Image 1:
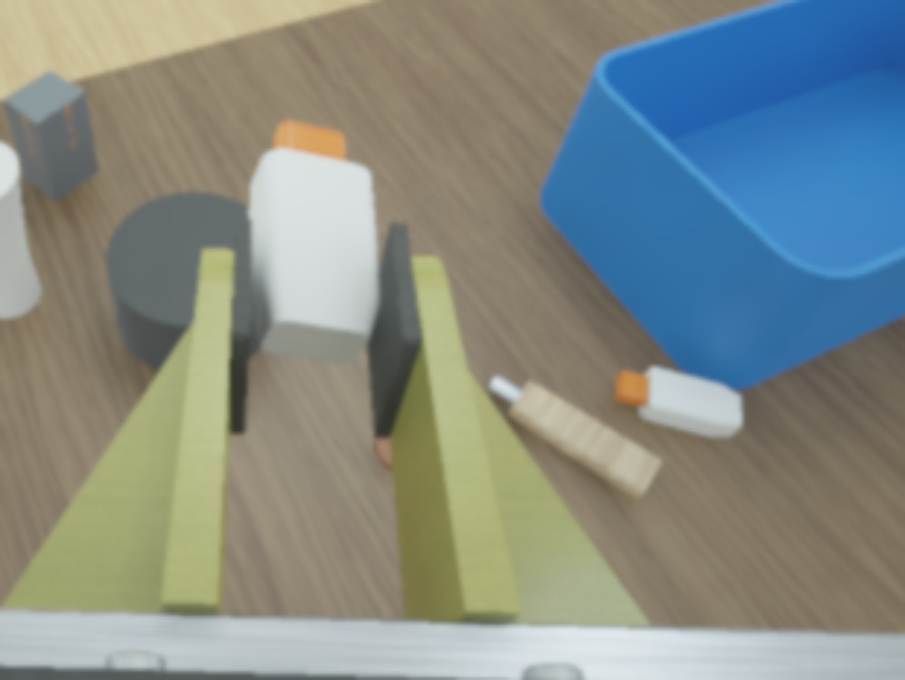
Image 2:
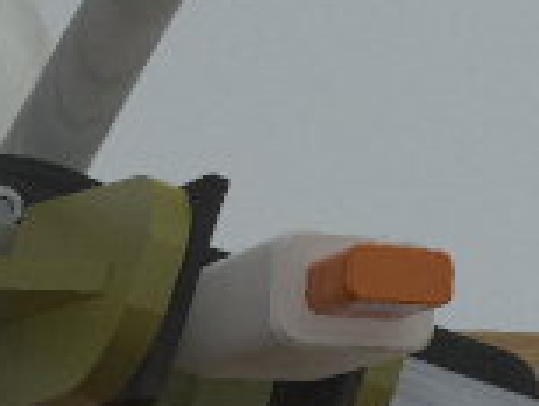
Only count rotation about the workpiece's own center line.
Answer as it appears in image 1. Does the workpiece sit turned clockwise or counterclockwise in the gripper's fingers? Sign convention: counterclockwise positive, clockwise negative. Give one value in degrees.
-14
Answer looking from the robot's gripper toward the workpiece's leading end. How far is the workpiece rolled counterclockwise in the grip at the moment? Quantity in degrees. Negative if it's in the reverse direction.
-14
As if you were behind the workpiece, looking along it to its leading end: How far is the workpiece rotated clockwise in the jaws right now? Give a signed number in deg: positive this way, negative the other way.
+14
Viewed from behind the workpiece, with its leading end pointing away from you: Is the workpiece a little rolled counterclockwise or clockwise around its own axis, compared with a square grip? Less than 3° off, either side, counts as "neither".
Clockwise
